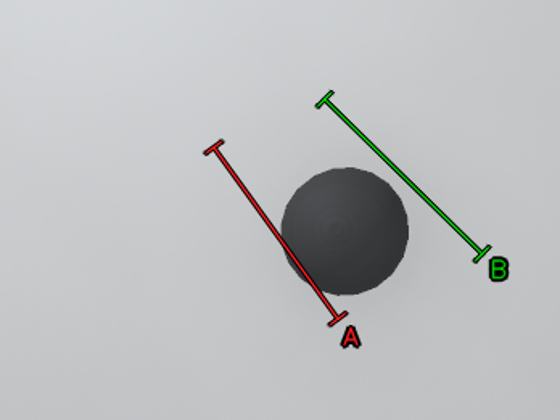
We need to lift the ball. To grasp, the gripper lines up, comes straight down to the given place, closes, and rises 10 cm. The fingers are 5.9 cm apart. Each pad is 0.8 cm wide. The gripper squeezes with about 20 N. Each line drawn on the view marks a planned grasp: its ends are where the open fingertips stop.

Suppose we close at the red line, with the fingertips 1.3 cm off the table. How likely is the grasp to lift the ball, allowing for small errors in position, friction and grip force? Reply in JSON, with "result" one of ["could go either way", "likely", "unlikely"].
{"result": "unlikely"}
